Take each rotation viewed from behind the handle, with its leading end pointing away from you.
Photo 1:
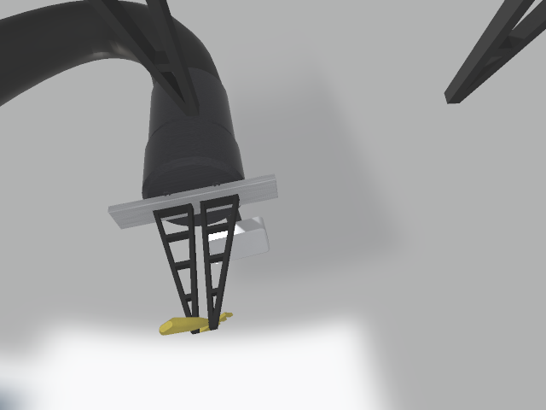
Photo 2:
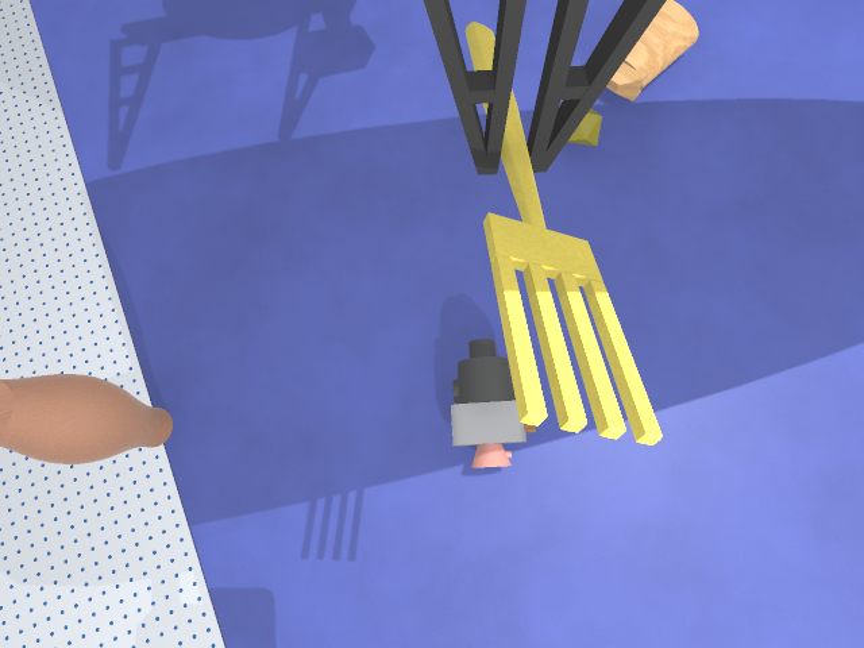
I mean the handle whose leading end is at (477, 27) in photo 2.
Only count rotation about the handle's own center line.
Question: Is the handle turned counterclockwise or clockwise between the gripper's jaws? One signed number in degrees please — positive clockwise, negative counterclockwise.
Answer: 21.9
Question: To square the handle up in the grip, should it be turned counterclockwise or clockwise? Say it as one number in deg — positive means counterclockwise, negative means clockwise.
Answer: 21.9
